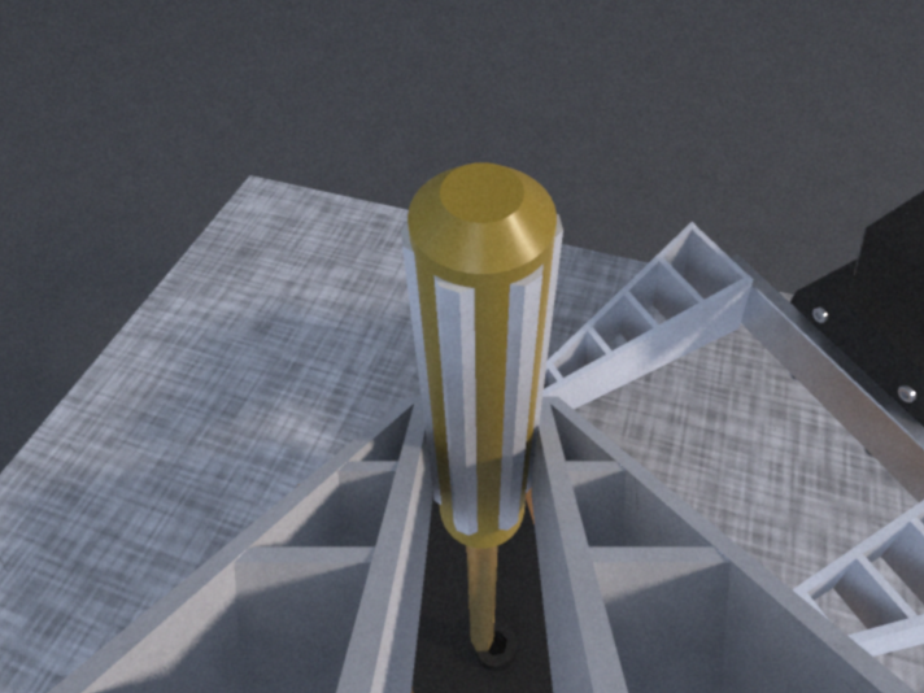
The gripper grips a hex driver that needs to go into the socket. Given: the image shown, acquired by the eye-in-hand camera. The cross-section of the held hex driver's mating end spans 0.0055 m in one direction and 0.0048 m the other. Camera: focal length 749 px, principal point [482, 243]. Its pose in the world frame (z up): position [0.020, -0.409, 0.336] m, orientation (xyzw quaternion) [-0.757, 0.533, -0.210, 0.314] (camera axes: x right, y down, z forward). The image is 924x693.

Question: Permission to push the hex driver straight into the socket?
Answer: Not yet. Tilt the hex driver's upper end 4 degrees away from the viewer, pivoting on its leading end. Twist it 15 degrees anticlockwise, as seen from its upper end. Shift the hex driver 3 mm to the right and 1 mm toward the viewer. Then guide it straight in.
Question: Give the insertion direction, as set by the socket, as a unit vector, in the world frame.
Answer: [0.00, 0.00, -1.00]
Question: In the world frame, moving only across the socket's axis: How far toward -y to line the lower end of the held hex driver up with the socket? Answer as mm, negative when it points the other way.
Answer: 3
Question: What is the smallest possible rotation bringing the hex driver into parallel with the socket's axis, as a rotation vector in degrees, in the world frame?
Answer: [-2, 3, 0]
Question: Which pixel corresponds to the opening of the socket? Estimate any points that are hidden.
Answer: [495, 643]
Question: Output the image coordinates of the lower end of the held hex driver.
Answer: [482, 640]
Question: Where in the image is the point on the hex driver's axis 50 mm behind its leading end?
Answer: [482, 577]
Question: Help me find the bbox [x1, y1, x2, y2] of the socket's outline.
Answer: [484, 630, 507, 655]
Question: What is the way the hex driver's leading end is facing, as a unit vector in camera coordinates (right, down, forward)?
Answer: [0.00, 0.65, 0.76]
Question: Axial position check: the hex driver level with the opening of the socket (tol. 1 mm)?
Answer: yes
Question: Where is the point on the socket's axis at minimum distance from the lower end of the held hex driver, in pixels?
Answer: [495, 642]
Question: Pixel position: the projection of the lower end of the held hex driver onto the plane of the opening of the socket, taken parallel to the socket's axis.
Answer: [482, 640]
